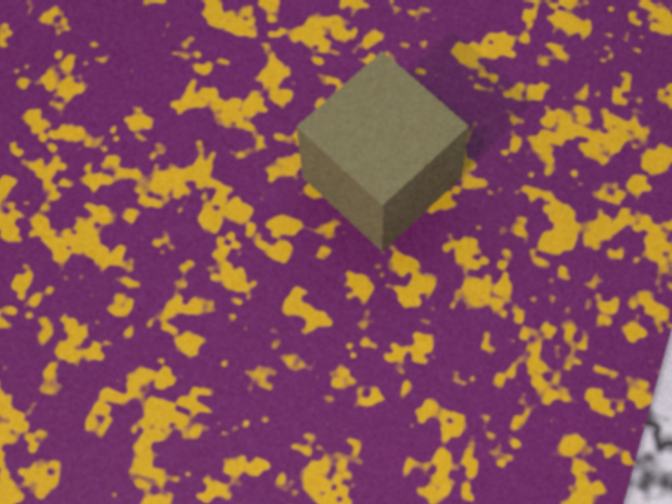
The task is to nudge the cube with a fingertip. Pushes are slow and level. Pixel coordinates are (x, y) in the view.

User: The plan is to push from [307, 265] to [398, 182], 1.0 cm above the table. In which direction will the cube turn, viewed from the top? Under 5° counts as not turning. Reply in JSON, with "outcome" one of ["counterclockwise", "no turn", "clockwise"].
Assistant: {"outcome": "counterclockwise"}
